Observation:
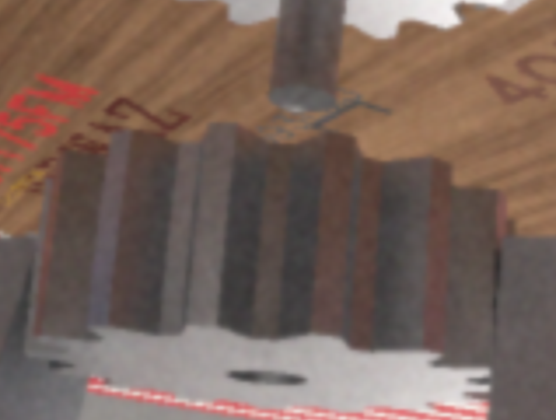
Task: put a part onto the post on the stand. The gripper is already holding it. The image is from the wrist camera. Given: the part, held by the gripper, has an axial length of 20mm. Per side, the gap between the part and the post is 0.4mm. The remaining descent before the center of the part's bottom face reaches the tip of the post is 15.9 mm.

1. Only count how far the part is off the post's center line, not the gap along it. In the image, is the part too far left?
Yes
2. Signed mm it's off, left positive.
1 mm
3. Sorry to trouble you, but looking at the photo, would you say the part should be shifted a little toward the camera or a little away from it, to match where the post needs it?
away
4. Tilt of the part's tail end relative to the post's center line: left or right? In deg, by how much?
0°
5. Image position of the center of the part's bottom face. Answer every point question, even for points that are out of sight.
(280, 210)
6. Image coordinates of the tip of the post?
(301, 99)
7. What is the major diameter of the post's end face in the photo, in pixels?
68 px
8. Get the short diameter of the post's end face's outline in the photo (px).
26 px
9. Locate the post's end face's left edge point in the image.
(267, 96)
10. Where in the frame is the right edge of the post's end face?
(335, 103)
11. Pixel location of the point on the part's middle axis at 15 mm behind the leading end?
(269, 335)
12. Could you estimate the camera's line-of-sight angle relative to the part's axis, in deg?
73°
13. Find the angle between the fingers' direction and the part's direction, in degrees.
20°
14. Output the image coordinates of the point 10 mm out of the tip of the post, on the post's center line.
(294, 175)
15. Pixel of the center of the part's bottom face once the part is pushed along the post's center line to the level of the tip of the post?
(293, 86)
